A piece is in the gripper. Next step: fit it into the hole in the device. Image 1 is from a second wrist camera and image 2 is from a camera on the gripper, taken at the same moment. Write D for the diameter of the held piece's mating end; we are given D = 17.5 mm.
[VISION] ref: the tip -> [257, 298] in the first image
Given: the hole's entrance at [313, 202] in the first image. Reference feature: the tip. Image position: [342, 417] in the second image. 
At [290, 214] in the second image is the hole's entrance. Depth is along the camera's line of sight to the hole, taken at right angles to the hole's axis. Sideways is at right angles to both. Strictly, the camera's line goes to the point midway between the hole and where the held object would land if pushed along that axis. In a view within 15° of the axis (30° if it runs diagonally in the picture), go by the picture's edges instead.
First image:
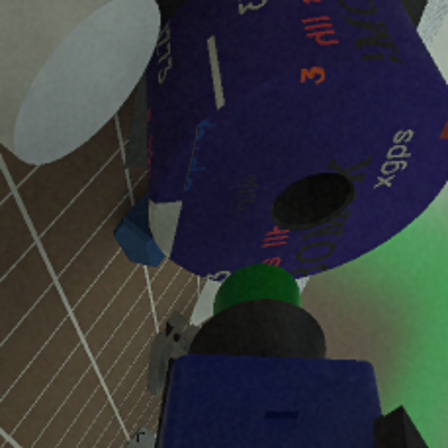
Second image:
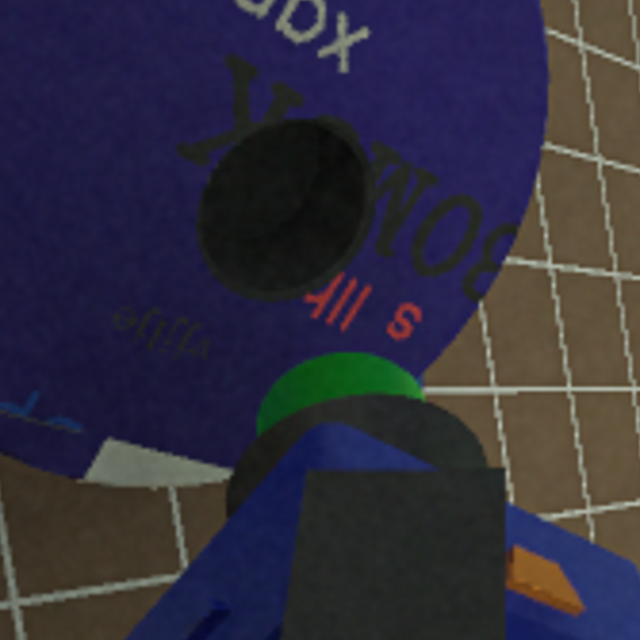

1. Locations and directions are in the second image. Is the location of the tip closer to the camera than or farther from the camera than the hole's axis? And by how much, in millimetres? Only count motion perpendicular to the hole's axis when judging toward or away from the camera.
12.6 mm farther

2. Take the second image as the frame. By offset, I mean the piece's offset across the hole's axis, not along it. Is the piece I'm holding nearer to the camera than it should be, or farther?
It's farther than it should be.

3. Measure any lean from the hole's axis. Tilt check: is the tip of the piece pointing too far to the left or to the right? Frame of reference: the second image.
right

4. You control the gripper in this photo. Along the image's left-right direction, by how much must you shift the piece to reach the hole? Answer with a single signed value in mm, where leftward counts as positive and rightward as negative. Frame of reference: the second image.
-9.6 mm

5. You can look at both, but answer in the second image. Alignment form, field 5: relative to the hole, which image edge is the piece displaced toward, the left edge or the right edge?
Left edge
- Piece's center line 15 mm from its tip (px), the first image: [257, 375]
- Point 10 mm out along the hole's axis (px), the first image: [324, 247]
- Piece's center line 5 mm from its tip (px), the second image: [349, 450]
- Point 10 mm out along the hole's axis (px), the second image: [336, 263]
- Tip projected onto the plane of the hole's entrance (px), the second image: [285, 349]
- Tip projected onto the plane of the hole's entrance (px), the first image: [247, 233]
